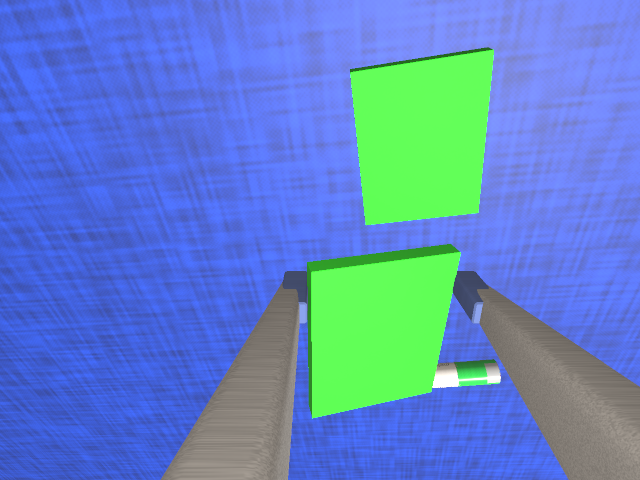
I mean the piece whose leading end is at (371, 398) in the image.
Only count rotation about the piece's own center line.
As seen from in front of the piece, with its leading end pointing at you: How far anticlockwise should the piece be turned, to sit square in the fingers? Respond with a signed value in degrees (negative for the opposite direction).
14.2
